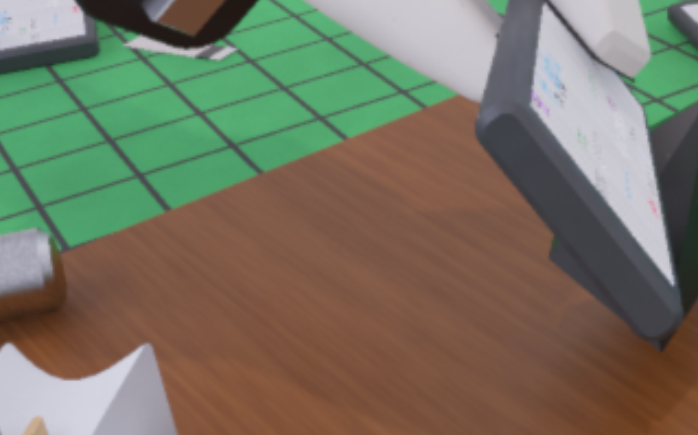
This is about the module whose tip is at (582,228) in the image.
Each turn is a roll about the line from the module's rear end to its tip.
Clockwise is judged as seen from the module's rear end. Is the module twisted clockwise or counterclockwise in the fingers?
Counterclockwise
